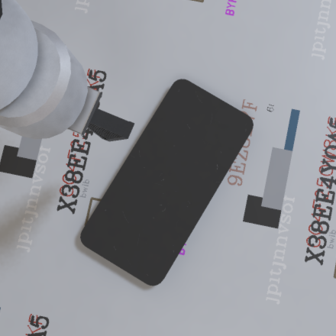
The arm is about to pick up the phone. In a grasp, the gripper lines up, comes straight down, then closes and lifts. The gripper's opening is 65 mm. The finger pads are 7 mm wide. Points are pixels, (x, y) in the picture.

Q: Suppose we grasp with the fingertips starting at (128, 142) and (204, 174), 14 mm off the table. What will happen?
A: The fingers miss it, and close on air.
